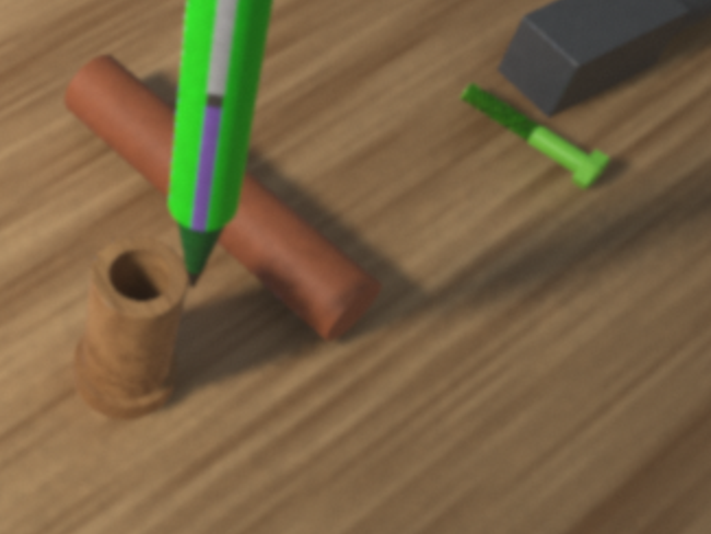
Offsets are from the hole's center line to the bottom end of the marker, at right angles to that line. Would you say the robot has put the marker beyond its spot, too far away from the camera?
No

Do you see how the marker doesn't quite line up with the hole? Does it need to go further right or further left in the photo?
It needs to go further left.

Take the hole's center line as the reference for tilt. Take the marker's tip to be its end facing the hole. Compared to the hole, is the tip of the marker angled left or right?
Right.
